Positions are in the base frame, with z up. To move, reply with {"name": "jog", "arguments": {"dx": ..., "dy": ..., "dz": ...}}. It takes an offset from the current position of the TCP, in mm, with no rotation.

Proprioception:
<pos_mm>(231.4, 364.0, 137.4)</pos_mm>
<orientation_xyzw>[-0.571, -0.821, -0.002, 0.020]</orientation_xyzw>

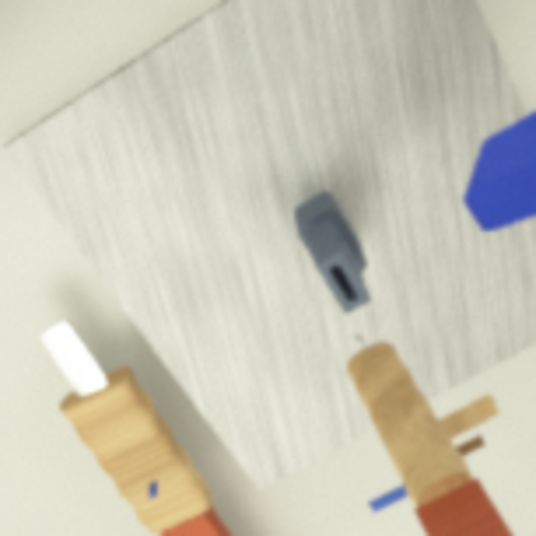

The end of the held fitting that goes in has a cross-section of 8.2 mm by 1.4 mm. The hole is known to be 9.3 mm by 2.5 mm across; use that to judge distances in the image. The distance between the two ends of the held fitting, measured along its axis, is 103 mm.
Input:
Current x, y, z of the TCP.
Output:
(231.4, 364.0, 137.4)

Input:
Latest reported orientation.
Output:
[-0.571, -0.821, -0.002, 0.020]
